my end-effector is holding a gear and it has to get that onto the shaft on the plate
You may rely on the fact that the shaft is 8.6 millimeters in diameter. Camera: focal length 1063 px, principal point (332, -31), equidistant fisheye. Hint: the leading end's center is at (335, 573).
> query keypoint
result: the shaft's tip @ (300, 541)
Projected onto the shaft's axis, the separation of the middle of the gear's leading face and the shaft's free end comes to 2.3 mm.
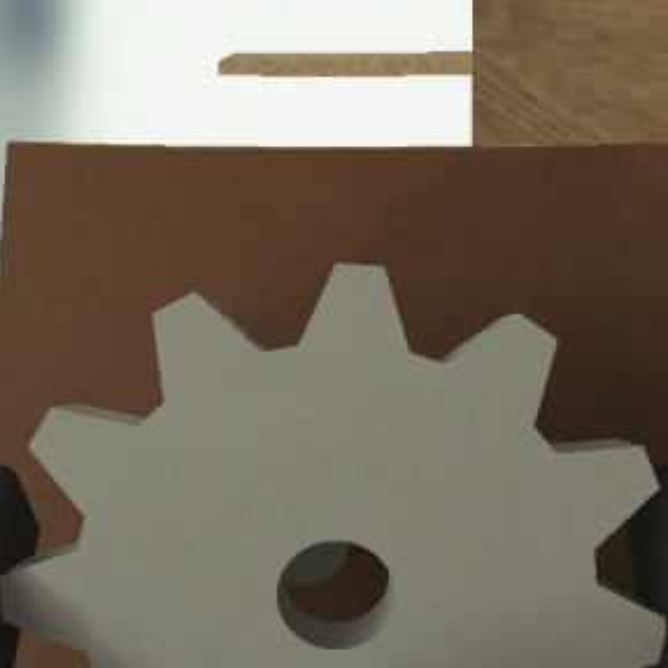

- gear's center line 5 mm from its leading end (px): (335, 585)
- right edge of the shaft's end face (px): (348, 541)
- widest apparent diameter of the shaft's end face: 96 px
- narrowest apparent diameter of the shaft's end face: 89 px
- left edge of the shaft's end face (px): (252, 540)
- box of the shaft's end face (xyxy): [253, 495, 348, 585]
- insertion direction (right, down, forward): [0.00, 0.36, 0.93]
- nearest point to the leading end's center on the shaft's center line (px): (299, 545)
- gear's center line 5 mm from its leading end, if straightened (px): (335, 585)
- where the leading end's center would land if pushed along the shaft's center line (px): (335, 568)

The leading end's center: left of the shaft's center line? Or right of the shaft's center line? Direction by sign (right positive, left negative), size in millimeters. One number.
3.1

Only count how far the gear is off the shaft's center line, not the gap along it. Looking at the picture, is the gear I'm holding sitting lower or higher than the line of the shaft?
lower

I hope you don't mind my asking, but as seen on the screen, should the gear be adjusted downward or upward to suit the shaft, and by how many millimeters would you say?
Upward, 2.6 mm

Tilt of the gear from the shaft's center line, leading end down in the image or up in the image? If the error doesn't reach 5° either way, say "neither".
neither

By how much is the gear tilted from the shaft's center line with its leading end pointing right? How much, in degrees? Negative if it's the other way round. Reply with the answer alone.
0
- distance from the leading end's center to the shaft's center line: 4.1 mm
